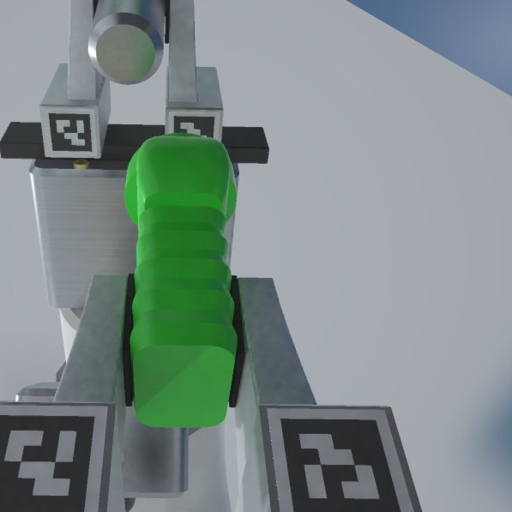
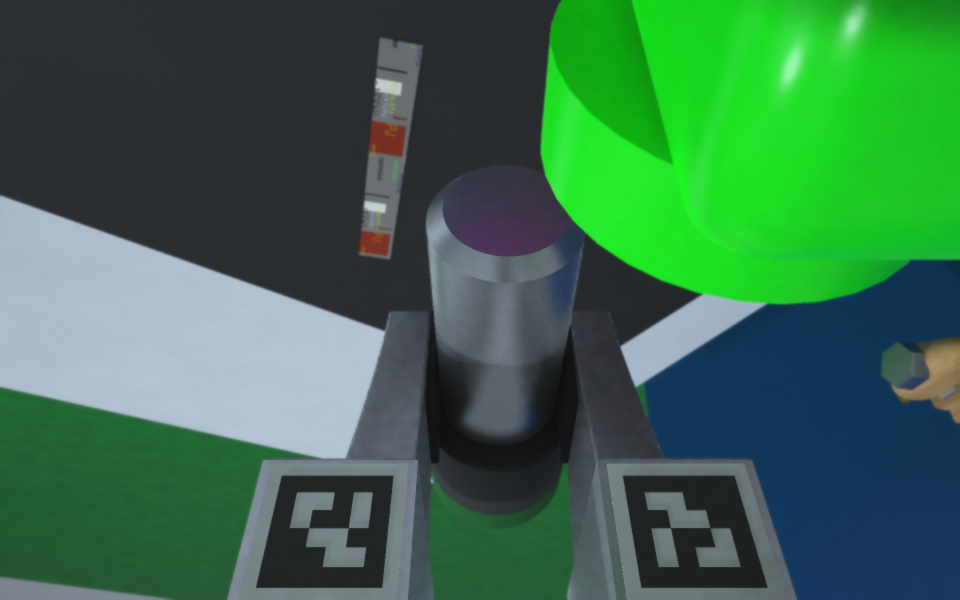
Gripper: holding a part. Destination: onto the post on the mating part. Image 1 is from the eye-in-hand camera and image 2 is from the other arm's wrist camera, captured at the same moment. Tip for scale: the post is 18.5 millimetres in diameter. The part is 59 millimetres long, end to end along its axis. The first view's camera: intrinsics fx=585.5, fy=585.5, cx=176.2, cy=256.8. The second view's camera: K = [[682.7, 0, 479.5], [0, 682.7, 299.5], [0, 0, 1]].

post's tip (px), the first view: [125, 53]
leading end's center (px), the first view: [180, 178]
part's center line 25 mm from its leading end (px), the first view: [181, 250]
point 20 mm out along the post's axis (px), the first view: [119, 94]
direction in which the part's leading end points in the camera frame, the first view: [0.00, -0.70, 0.72]
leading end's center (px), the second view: [729, 156]
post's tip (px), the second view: [506, 208]
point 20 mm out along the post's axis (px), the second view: [513, 49]
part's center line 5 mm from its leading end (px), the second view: [752, 93]
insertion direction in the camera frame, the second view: [0.00, 0.61, 0.79]
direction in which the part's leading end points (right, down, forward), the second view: [0.00, 0.61, 0.79]
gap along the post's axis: 24.2 mm
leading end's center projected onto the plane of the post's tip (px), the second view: [656, 351]
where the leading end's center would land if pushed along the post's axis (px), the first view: [179, 124]
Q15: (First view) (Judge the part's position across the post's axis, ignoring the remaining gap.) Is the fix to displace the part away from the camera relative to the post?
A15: No
